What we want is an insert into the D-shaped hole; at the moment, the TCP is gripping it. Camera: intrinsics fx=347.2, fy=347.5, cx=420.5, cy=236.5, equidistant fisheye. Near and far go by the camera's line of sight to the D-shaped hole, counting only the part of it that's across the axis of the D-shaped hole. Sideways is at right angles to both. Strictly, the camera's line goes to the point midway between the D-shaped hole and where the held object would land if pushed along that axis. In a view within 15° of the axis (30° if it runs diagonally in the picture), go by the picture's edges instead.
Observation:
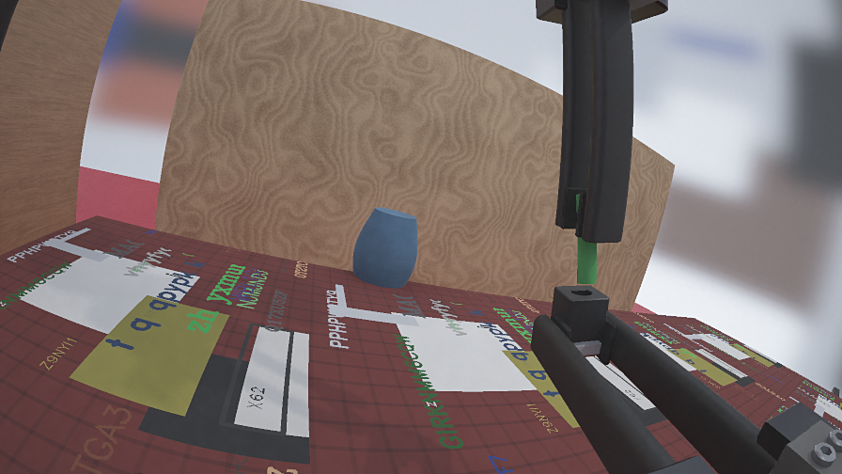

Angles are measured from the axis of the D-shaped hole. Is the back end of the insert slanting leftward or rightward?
It slants leftward.

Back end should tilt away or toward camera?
toward

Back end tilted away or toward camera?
away

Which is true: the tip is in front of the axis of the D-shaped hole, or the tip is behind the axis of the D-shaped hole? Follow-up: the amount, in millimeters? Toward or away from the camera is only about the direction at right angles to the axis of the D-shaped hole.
1.8 mm in front

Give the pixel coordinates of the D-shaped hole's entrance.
[581, 291]

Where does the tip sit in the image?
[586, 283]

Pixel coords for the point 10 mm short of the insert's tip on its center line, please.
[587, 255]

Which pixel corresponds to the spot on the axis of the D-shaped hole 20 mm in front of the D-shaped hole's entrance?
[587, 238]

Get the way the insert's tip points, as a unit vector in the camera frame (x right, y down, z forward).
[-0.01, 1.00, -0.04]

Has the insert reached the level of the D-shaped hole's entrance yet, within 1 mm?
No

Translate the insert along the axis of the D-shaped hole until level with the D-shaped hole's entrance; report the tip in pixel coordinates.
[585, 293]

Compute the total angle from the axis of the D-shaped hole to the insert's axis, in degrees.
12
